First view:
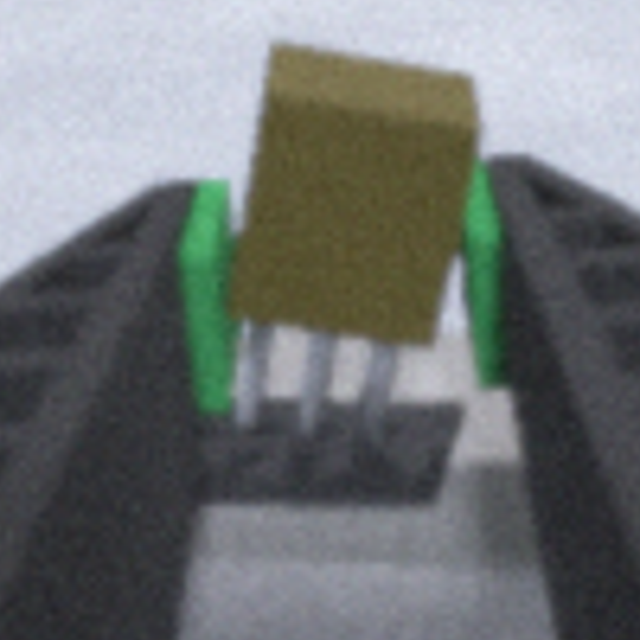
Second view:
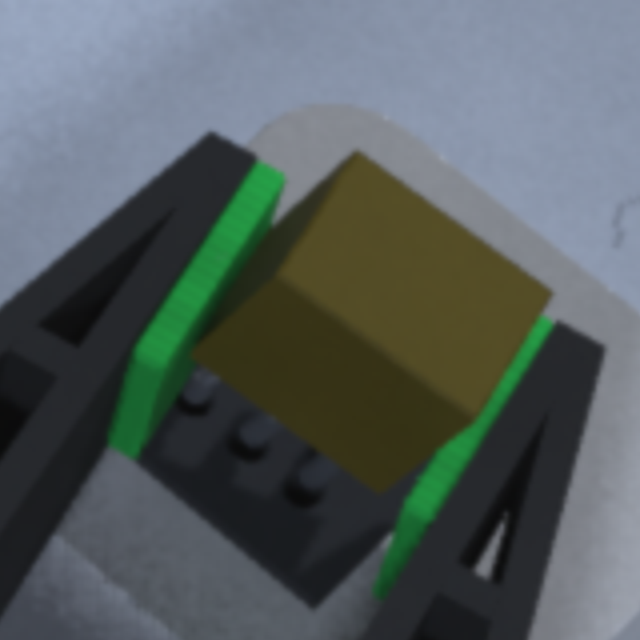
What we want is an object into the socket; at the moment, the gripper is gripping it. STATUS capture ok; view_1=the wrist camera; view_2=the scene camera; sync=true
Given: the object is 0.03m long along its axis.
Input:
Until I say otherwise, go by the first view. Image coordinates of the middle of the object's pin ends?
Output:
(310, 411)
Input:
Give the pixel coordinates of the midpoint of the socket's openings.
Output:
(316, 442)
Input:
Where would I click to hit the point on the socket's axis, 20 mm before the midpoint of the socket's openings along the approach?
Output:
(293, 217)
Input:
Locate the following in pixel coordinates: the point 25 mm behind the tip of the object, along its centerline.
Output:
(362, 137)
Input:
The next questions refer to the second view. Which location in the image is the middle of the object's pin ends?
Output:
(271, 405)
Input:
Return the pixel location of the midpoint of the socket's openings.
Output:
(270, 422)
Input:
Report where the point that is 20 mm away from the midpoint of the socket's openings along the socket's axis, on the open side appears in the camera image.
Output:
(320, 272)
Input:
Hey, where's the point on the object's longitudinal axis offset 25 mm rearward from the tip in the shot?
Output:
(393, 303)
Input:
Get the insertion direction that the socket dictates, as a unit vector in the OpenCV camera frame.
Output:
[-0.09, 0.64, 0.76]
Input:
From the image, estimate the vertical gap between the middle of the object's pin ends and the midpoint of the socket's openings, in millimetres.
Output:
3 mm
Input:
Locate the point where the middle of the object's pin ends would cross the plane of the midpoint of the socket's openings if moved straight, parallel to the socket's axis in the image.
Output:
(263, 429)
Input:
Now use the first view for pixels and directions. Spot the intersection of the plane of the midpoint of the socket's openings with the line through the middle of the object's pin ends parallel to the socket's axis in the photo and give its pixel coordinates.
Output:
(314, 447)
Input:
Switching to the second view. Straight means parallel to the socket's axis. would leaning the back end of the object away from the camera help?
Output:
yes
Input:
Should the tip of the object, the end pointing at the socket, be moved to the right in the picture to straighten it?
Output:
Yes
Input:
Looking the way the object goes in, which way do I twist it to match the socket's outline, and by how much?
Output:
Clockwise, 12°
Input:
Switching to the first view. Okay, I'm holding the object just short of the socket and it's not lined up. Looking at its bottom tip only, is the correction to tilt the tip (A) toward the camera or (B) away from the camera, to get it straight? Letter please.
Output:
A
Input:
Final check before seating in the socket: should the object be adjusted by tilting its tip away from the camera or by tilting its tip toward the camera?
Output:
It should be adjusted by tilting its tip 9° toward the camera.
